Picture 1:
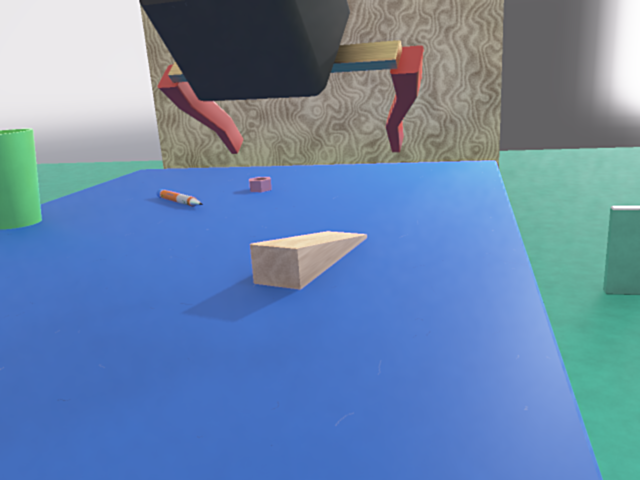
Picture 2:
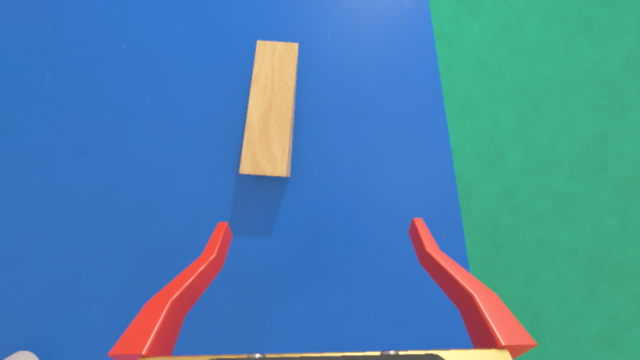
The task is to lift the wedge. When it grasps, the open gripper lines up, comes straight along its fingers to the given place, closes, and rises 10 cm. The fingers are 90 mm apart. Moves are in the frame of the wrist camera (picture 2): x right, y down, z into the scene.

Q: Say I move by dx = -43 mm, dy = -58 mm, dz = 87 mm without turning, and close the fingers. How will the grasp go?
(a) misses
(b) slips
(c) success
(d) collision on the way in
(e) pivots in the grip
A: c

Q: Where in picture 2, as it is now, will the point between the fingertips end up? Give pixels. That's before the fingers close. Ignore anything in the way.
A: (270, 140)

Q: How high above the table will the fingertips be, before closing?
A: 11 mm

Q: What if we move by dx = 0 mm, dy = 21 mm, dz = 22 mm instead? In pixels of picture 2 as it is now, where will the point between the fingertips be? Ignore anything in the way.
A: (320, 255)

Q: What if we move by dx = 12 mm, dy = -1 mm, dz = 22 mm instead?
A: (340, 218)

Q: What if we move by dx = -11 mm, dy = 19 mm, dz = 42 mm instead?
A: (304, 243)

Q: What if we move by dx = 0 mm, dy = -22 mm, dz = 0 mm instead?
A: (320, 183)
